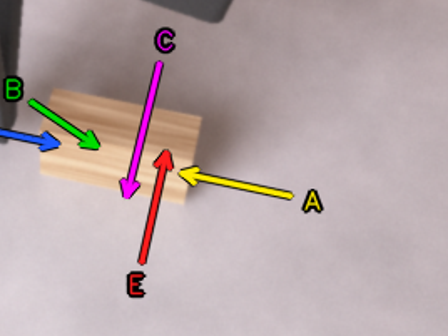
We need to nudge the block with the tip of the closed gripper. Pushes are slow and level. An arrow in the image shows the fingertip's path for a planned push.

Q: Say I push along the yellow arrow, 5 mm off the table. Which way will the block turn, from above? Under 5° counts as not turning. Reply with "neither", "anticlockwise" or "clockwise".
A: neither
